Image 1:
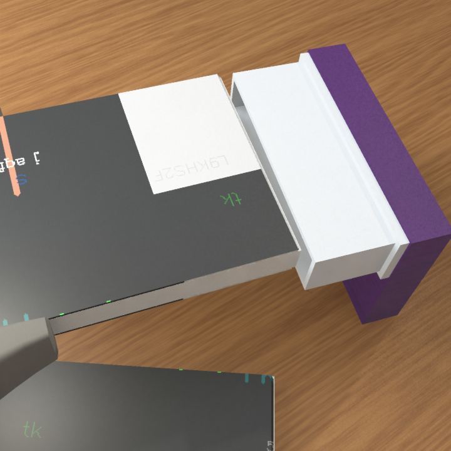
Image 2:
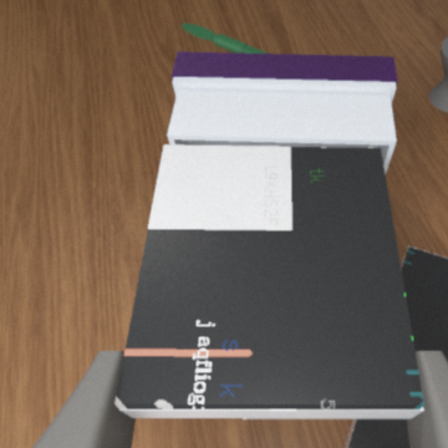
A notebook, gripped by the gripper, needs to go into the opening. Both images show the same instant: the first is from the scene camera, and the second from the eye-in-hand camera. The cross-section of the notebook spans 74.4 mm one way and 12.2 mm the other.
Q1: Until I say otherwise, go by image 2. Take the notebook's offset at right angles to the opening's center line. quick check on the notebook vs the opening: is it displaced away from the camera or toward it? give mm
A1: toward the camera, 3.0 mm
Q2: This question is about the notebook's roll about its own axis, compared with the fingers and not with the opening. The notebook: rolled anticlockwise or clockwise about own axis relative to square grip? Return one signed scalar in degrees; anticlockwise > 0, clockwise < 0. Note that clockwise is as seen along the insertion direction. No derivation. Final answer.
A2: -1
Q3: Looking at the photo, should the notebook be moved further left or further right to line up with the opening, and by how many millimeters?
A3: Further right, 3.0 mm
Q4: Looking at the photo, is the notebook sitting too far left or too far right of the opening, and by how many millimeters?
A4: Too far left, 3.0 mm
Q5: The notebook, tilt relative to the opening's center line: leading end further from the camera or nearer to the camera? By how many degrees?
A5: 0 degrees
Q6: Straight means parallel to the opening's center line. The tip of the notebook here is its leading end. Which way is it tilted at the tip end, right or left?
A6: left
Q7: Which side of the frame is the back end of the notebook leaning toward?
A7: Right
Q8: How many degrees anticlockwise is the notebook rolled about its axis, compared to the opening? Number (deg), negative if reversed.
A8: -1
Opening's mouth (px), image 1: (266, 175)
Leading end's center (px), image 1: (255, 165)
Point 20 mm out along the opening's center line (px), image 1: (209, 187)
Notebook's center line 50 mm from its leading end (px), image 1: (107, 199)
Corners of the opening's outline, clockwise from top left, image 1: (234, 80), (312, 260), (303, 282), (230, 108)
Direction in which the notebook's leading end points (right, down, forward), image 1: [0.94, -0.24, 0.24]
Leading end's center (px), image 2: (272, 157)
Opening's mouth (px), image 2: (281, 157)
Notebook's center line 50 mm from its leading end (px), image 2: (271, 278)
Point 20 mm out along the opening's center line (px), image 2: (279, 199)
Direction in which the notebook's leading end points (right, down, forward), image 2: [0.00, -0.89, 0.46]
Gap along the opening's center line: 3.5 mm
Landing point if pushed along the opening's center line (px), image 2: (273, 150)
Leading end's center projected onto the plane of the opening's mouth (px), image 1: (265, 163)
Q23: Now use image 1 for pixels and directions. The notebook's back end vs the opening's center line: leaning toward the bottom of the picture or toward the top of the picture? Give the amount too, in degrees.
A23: Down, 2 degrees
